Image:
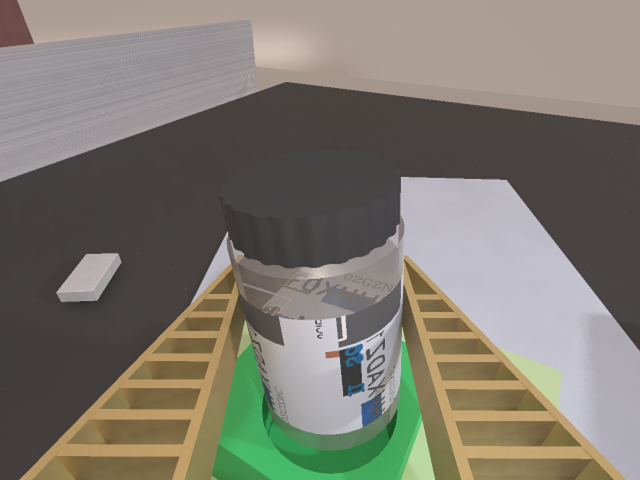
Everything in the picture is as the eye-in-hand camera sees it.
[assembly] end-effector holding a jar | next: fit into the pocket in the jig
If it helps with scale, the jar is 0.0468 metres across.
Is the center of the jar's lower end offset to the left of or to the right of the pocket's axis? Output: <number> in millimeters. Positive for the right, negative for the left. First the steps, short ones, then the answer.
Bottom at [333, 388], pocket at [329, 400]
Gap along the axis ≈ 4.3 mm
Pushed straight in, it lands at [332, 395]
Its miss has a component of 3.4 px to the right
Scale that way ≈ 2.76 px/mm
Offset = 3.4 / 2.76 = 1.2 mm
=> 1.2
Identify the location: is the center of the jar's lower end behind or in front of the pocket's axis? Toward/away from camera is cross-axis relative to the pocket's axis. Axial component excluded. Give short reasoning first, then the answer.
Bottom at [333, 388], pocket at [329, 400]
Gap along the axis ≈ 4.3 mm
Pushed straight in, it lands at [332, 395]
Its miss has a component of 5.6 px away from the viewer
Scale that way ≈ 2.54 px/mm
Offset = 5.6 / 2.54 = 2.2 mm
=> behind
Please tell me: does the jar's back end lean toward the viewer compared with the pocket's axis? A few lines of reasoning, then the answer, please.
If it were straight, the jar would be seen about 33° from end-on
It's seen about 37° from end-on
Its back end leans 37 - 33 = 4° away from the viewer, so its bottom points toward the viewer
=> no
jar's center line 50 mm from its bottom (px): [320, 275]
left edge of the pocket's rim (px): [263, 398]
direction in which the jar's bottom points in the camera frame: [0.09, 0.86, 0.51]
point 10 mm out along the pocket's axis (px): [329, 384]
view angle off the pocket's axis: 32°
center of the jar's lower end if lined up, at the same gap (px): [329, 393]
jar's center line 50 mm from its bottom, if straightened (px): [336, 282]
